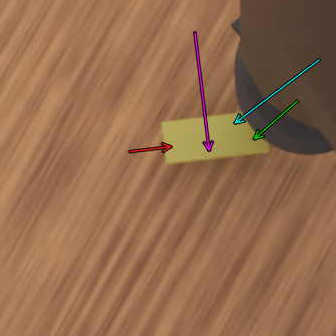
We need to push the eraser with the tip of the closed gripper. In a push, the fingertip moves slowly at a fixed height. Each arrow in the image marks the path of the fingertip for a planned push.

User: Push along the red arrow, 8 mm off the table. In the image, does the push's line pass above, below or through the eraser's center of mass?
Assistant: Through it

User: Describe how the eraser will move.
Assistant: It slides along with almost no turn.
